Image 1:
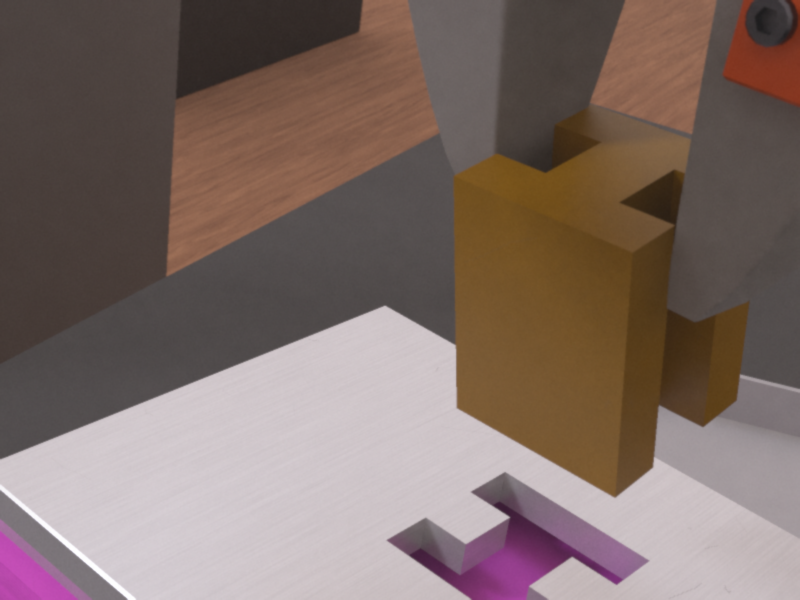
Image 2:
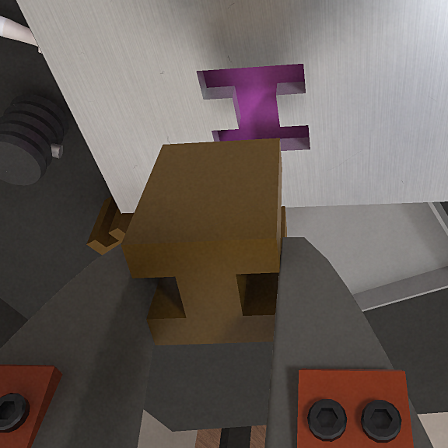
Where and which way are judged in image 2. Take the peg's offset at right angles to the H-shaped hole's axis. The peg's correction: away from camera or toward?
Toward the camera.
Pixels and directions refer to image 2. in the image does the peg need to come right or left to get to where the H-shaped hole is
right
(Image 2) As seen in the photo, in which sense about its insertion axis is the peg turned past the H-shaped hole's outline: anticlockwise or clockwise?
clockwise
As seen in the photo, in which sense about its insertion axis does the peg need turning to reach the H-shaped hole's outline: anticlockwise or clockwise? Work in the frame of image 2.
anticlockwise
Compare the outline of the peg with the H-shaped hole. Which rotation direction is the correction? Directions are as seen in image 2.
Counterclockwise
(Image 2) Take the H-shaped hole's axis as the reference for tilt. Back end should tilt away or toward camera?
away
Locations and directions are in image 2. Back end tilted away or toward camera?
toward
